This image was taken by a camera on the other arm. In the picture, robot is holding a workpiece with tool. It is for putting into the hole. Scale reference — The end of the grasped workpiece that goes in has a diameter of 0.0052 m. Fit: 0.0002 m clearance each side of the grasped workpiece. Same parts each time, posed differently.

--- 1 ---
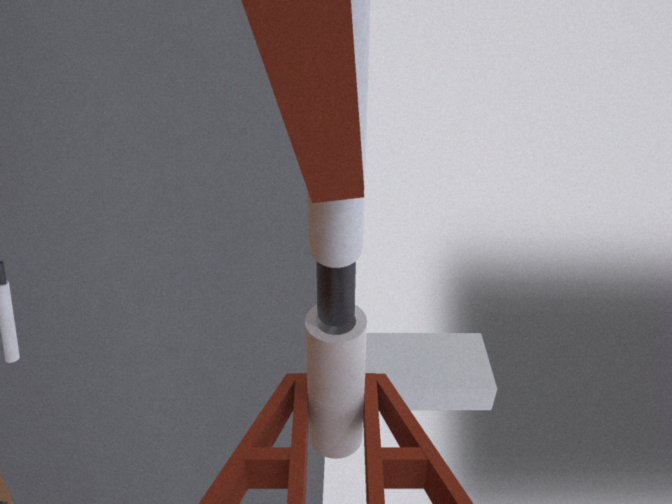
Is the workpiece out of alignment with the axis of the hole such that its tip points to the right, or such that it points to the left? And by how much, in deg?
0 degrees
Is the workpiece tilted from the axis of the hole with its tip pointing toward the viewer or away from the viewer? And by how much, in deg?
0 degrees
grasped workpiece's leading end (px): (336, 314)
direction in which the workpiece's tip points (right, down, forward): [0.00, 0.79, 0.62]

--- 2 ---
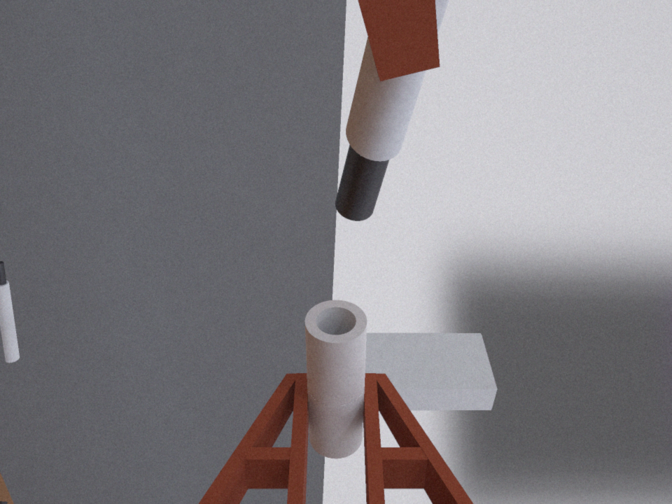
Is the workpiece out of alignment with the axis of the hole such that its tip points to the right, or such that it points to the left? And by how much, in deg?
10 degrees left
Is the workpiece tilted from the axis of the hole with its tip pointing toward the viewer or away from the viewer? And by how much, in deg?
10 degrees away
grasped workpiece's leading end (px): (354, 207)
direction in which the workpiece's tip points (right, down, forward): [-0.18, 0.66, 0.73]

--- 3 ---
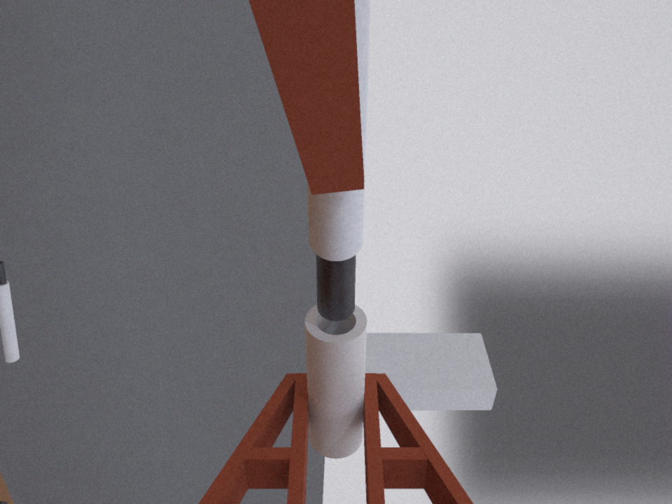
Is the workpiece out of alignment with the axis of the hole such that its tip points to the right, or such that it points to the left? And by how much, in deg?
0 degrees
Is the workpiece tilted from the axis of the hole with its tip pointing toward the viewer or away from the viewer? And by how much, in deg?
0 degrees
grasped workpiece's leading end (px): (336, 308)
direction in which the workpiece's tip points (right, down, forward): [0.00, 0.79, 0.61]

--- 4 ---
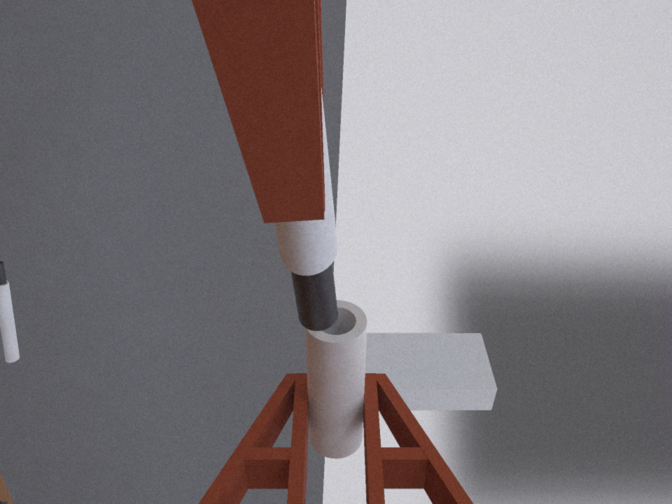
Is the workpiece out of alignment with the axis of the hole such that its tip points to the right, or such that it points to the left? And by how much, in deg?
5 degrees right
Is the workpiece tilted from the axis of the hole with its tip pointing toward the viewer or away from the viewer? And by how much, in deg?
4 degrees away
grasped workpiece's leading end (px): (318, 316)
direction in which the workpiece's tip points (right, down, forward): [0.08, 0.74, 0.67]

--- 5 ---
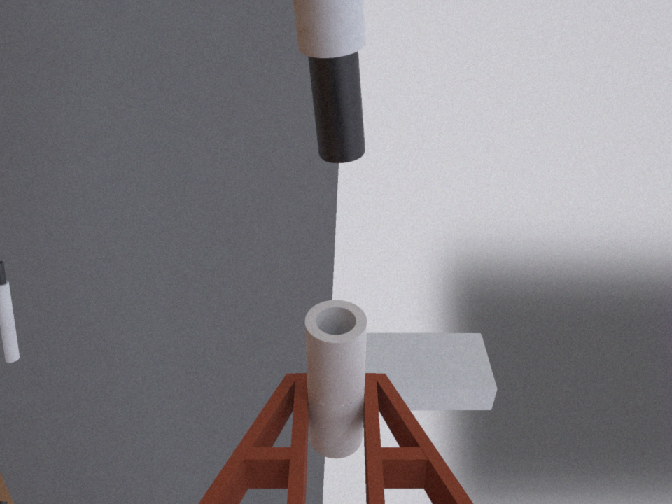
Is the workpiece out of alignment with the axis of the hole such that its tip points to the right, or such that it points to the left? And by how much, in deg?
5 degrees right
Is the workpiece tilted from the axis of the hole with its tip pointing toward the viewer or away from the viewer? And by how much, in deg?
6 degrees toward
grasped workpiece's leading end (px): (342, 153)
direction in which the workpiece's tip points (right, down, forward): [0.09, 0.84, 0.53]

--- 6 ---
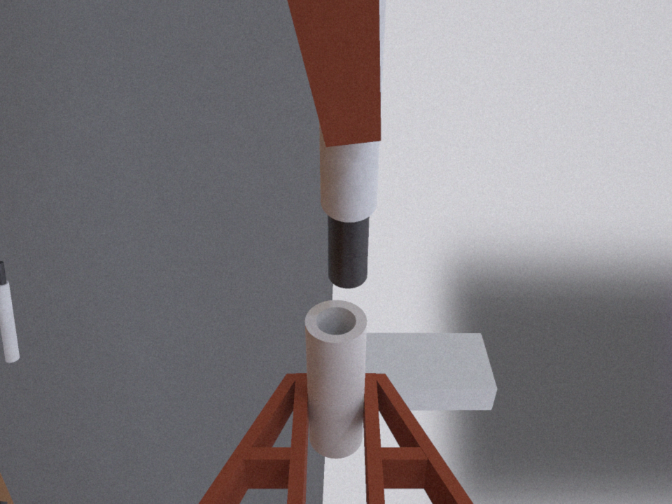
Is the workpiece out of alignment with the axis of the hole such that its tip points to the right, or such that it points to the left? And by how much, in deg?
0 degrees
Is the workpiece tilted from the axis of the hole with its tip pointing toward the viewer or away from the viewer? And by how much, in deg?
0 degrees
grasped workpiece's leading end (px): (347, 276)
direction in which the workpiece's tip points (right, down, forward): [0.00, 0.79, 0.61]

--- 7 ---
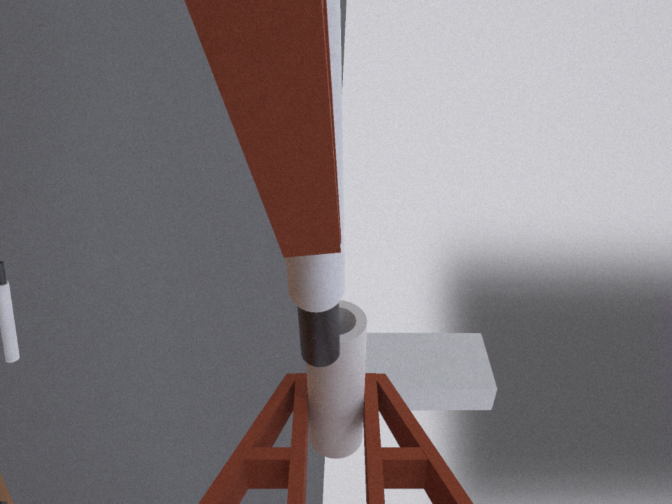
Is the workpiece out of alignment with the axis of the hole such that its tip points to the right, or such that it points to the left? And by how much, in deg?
1 degree right
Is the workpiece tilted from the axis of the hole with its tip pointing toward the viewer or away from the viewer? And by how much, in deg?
2 degrees away
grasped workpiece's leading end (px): (320, 352)
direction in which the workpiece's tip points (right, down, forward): [0.02, 0.77, 0.64]

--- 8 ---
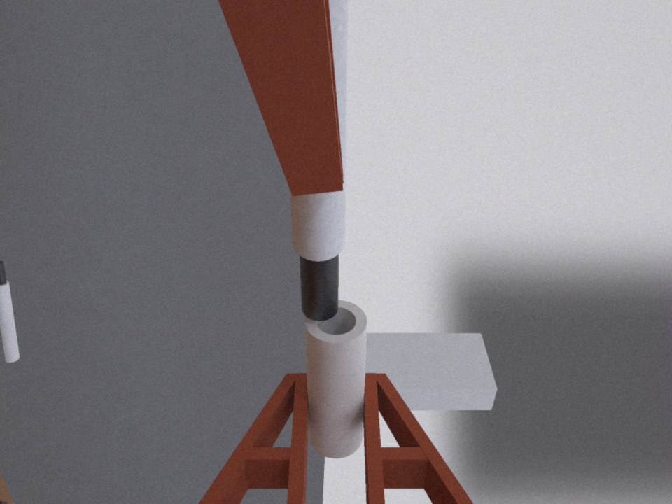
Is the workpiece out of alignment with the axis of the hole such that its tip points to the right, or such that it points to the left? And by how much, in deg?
0 degrees
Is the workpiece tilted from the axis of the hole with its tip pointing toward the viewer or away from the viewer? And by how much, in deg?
1 degree toward
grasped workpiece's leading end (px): (320, 309)
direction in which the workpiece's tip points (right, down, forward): [0.00, 0.80, 0.60]
